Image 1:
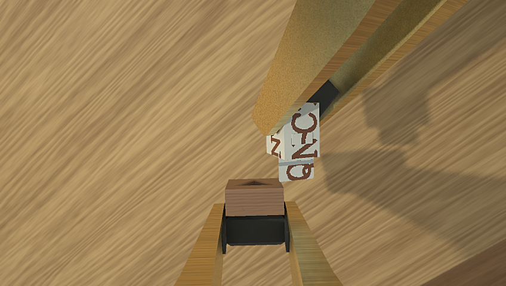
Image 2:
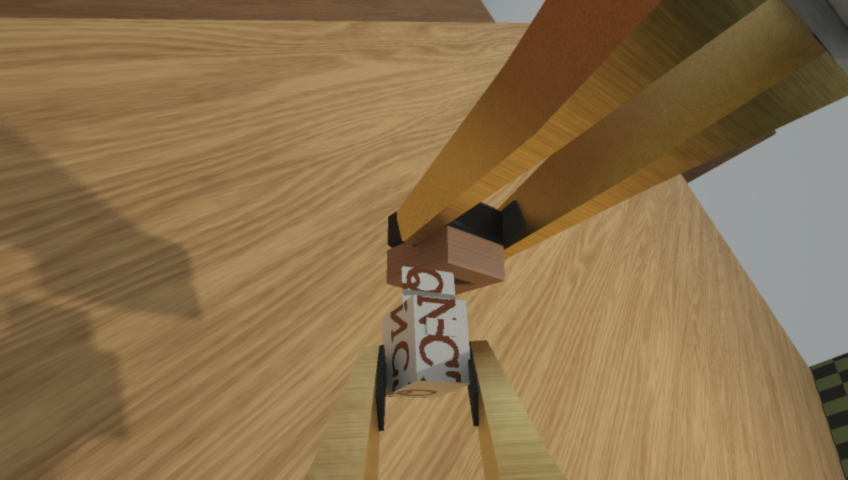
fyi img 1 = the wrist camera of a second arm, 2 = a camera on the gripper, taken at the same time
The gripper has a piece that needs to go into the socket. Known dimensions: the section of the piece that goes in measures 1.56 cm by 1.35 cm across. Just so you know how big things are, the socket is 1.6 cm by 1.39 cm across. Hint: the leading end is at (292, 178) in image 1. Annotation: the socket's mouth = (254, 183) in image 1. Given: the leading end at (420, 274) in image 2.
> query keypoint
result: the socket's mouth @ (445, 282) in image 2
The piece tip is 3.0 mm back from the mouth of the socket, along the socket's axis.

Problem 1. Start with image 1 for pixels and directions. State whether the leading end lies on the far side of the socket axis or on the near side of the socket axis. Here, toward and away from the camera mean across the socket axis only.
near side
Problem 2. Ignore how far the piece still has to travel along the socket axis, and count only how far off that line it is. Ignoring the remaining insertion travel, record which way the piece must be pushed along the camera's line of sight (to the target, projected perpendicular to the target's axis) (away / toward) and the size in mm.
Away, 6 mm
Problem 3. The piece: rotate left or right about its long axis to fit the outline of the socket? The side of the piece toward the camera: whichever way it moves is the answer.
left
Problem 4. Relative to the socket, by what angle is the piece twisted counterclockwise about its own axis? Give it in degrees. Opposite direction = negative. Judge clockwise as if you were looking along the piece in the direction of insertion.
+17
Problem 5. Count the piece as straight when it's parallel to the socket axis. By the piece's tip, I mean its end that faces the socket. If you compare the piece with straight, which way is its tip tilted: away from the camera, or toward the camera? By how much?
Away from the camera, 4 degrees
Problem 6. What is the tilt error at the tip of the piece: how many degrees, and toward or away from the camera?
4° away from the camera
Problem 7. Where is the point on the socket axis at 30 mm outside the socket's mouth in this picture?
(252, 115)
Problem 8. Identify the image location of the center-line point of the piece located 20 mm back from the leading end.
(291, 131)
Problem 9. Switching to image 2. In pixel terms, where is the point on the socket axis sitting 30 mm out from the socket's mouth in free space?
(446, 383)
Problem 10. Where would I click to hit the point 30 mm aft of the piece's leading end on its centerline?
(426, 384)
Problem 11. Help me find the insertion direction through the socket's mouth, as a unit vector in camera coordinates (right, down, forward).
[0.00, -0.93, 0.36]
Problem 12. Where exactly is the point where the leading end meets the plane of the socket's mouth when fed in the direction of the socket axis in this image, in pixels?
(421, 264)
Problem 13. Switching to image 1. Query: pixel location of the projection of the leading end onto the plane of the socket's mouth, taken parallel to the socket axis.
(292, 185)
